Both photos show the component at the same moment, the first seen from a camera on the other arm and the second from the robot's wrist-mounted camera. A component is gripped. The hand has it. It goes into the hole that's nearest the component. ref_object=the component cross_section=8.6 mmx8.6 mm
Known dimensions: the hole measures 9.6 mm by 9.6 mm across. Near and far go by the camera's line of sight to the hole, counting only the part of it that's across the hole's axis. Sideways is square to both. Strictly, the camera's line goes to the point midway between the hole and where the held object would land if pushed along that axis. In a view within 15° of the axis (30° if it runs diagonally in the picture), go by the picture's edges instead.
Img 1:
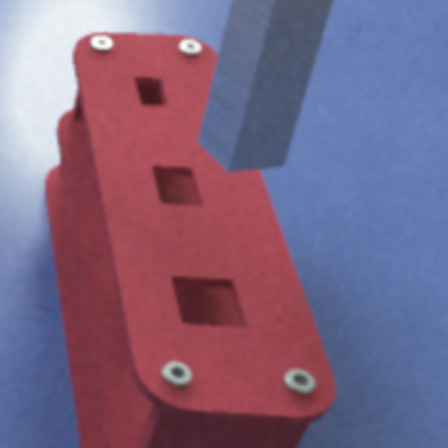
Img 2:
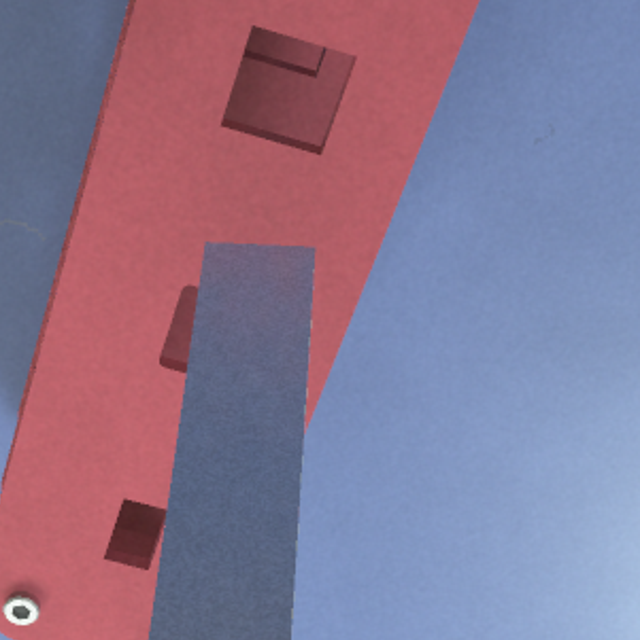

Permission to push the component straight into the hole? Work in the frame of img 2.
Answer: No. Swing the component's tail end 3° right and 10° closer to the camera, pivoting on its tip. Roll it 16° clockwise, as seen from its tail end. Shift the component 2 mm right and 7 mm closer to the camera. Then push it straight in.

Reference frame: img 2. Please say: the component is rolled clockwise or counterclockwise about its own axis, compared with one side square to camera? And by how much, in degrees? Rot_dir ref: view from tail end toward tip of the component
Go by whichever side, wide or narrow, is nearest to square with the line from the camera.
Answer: 3° counterclockwise
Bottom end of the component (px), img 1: (239, 154)
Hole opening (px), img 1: (208, 301)
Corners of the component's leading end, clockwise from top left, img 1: (197, 141), (249, 136), (283, 166), (228, 172)
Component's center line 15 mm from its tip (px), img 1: (265, 60)
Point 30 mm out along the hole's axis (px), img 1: (265, 155)
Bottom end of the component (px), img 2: (259, 288)
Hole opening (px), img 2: (287, 91)
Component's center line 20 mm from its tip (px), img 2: (241, 461)
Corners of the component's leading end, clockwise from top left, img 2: (205, 241), (315, 246), (310, 332), (205, 327)
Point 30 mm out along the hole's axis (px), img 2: (291, 242)
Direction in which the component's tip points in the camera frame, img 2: [0.10, -0.72, 0.69]
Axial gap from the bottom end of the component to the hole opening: 23 mm
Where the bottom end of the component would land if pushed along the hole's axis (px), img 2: (260, 168)
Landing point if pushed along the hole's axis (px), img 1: (198, 264)

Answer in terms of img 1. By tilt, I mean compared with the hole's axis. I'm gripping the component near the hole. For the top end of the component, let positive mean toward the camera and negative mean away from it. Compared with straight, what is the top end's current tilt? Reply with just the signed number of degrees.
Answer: -9

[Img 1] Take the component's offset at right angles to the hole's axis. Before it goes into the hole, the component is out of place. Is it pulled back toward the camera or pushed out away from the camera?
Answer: Pushed out

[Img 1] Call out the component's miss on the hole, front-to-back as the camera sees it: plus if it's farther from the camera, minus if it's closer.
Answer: +7 mm
